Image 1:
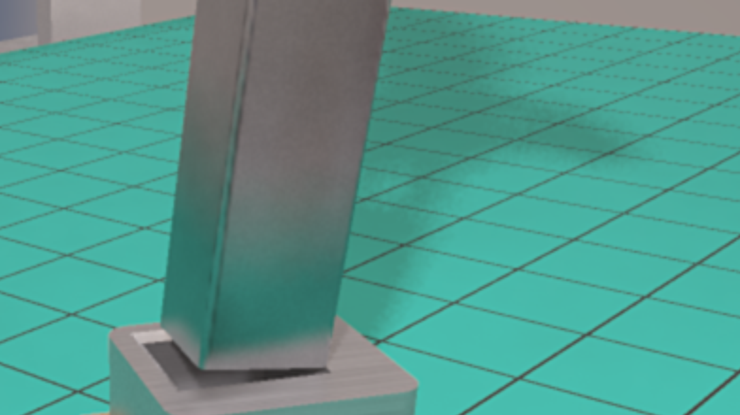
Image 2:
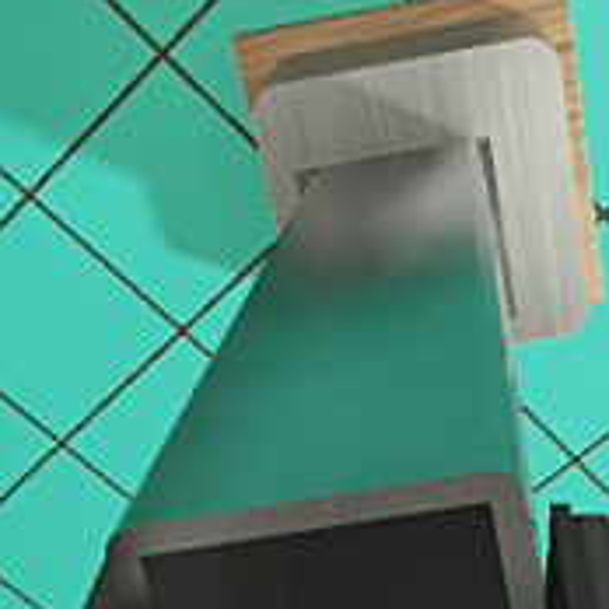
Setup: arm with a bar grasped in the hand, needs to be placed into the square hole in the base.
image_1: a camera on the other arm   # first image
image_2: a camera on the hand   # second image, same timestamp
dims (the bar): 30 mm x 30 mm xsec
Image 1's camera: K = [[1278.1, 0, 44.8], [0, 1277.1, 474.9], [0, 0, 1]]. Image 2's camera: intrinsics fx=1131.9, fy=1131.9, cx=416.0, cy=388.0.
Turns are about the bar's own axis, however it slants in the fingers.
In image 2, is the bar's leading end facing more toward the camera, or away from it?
Away
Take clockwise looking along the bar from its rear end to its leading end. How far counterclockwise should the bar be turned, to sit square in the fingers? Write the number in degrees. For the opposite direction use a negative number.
-10
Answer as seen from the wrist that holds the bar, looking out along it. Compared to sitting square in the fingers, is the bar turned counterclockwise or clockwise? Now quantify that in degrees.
Counterclockwise, 10 degrees
